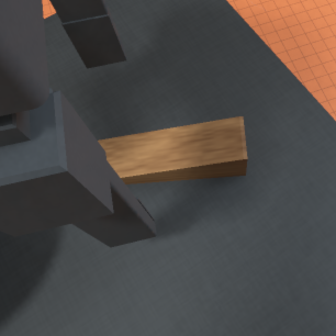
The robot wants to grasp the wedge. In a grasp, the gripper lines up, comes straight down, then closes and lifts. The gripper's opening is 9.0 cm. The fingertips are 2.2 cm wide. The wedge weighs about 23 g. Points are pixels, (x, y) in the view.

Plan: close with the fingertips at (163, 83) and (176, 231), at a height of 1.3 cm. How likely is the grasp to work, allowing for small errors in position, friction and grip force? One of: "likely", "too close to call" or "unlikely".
likely
